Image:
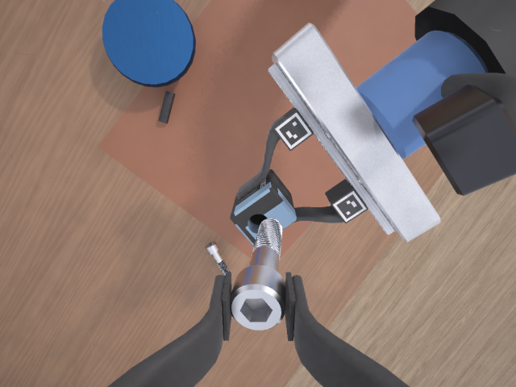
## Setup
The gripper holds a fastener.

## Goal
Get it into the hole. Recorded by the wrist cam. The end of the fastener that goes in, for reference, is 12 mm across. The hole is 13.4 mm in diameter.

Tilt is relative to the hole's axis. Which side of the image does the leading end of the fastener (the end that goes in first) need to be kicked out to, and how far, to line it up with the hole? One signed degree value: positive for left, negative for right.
5°

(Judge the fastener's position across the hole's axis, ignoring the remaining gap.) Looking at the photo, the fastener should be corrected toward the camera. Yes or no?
No

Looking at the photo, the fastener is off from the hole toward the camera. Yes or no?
Yes

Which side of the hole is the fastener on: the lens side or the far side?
the lens side

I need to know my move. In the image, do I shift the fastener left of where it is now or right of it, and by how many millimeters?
Left of it, 6.8 mm

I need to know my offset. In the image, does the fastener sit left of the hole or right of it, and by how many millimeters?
Right of it, 6.8 mm
